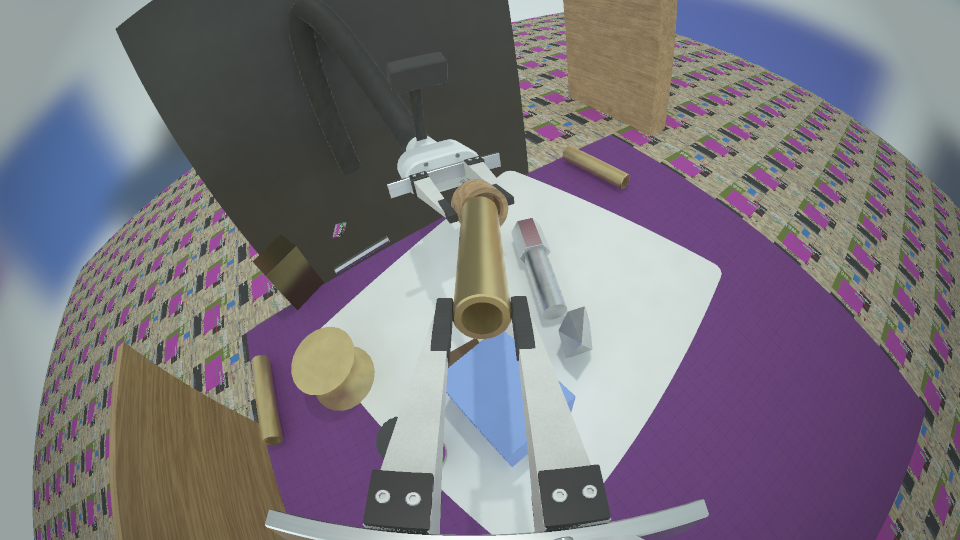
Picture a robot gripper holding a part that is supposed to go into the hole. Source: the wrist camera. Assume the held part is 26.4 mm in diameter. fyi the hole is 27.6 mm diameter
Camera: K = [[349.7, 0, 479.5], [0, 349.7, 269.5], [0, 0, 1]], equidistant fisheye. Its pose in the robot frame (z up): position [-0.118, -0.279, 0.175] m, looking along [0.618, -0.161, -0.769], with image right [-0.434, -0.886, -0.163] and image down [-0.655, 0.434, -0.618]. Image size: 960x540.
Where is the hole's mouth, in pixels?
[484, 212]
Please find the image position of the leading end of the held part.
[479, 213]
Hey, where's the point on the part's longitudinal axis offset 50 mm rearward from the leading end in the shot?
[480, 246]
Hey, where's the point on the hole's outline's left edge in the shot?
[467, 214]
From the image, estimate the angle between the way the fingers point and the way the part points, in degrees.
0°
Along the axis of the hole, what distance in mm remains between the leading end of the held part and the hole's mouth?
7 mm
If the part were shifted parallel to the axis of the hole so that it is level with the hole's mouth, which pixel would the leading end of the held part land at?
[476, 210]
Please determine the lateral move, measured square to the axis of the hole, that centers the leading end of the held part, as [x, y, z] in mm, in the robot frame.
[-1.3, -5.4, -4.2]
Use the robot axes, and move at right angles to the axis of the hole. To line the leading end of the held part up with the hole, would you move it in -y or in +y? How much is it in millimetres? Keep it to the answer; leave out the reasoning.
-y, 5 mm
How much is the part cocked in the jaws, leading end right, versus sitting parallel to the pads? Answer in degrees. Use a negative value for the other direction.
0
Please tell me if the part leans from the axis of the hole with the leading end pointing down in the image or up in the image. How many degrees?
up, 1°
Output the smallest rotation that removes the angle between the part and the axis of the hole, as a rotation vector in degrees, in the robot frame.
[5, -5, 19]
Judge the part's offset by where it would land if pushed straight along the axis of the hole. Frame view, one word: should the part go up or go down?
down
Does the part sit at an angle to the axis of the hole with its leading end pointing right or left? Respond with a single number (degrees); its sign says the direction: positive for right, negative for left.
20
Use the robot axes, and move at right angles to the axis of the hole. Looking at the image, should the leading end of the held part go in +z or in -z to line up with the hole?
-z
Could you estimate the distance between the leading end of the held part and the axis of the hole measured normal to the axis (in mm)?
7 mm
